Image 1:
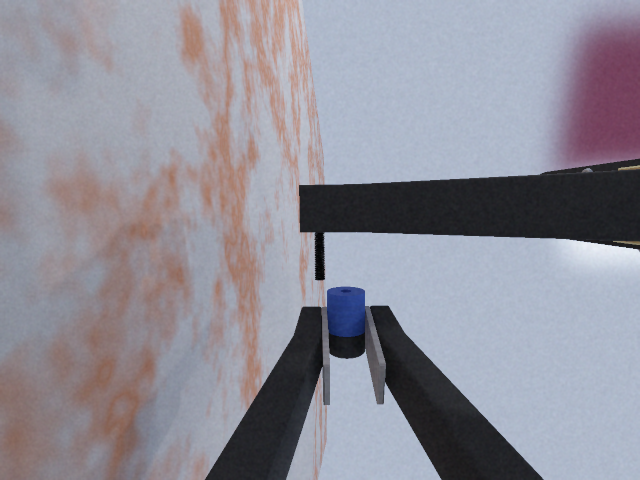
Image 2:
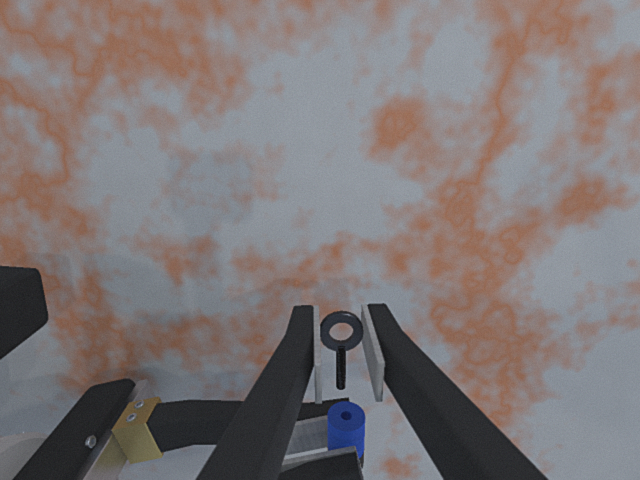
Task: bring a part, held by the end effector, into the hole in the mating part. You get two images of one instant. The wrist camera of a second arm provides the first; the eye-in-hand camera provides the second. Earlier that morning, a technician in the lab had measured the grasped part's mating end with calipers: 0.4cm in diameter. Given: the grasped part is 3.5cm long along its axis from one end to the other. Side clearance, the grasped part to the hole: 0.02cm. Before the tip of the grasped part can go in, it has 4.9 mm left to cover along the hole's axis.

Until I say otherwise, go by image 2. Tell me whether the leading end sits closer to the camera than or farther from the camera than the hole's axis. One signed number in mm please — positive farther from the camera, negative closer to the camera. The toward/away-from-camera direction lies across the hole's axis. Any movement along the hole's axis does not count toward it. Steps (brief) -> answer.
Image 2: leading end at (340, 386), hole at (346, 415)
Image 1: leading end at (319, 279), hole at (345, 291)
Let g be the gap along the axis, d the offset away from image 2's camera, and s the offset to the right in image 2
s ≈ -2.3 mm
In image 2 it looks 10.4 mm out along the axis: 0.7 g + 0.71 d + 0.01 s = 10.4
In image 1 it looks -9.8 mm across the axis (right is positive): -1.0 d + 0.02 s = -9.8
Solving: g = 5.0 mm, d = 9.8 mm
So: +9.8
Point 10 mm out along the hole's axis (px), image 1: (345, 265)
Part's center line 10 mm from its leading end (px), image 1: (319, 253)
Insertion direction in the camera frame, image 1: [0.01, 0.99, 0.10]
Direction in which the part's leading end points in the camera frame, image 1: [0.01, 0.99, 0.10]
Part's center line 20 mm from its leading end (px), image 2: (341, 345)
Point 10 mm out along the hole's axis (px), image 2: (346, 394)
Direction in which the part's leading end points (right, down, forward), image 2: [0.01, 0.95, 0.32]
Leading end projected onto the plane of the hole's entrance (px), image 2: (340, 396)
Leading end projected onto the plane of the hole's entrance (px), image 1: (320, 292)

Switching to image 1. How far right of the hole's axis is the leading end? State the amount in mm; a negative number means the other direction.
-9.9

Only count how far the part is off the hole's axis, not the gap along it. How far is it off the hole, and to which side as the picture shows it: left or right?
9.9 mm to the left
